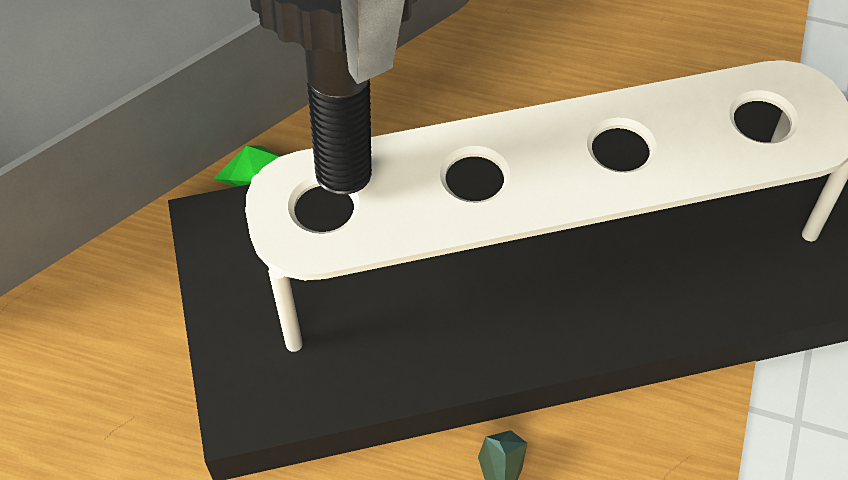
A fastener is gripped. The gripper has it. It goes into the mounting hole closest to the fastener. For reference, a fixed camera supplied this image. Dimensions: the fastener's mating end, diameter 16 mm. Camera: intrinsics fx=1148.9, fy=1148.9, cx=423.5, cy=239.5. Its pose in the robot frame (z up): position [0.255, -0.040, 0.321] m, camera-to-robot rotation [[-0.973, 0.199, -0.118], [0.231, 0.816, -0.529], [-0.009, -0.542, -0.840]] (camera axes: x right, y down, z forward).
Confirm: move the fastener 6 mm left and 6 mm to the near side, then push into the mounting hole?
Not yet. Swing the fastener's top 2° left and 4° to the near side, pivoting on its bottom. Then make that move, and push it straight in.
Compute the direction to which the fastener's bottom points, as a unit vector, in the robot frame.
[0.05, 0.06, -1.00]
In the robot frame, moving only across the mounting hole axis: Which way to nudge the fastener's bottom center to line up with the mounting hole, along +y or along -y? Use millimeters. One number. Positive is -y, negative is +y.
-5
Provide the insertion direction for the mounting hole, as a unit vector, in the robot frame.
[0.00, 0.00, -1.00]
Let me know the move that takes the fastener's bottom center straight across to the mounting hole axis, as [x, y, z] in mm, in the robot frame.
[6.9, 5.0, 0.0]
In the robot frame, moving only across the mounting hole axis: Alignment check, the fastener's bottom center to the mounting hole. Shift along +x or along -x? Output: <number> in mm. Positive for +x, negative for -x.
7
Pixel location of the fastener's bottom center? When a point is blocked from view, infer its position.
(343, 174)
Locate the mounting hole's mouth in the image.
(323, 203)
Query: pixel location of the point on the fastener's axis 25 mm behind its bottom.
(340, 111)
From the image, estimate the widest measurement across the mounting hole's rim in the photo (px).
60 px
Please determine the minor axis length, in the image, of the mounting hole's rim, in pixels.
49 px
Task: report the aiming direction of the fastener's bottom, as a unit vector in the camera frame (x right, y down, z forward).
[-0.02, 0.60, 0.80]
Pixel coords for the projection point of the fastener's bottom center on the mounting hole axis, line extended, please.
(322, 193)
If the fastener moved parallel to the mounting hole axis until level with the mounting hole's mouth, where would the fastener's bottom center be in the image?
(344, 184)
